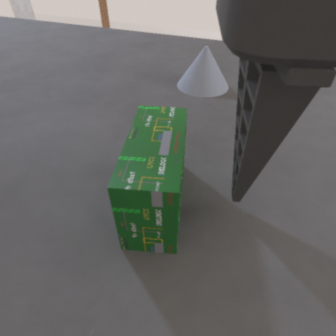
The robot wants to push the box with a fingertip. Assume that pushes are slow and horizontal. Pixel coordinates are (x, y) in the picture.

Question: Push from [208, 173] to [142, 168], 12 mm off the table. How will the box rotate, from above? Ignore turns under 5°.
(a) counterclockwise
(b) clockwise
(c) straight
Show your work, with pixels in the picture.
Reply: In the picture, it goes mostly left.
The center of mass is at [156, 173]. Projected to the push's height, it's at [157, 191].
The push's line passes above the center of mass.
Pushing left, above the center of mass, turns it counterclockwise.
Answer: a
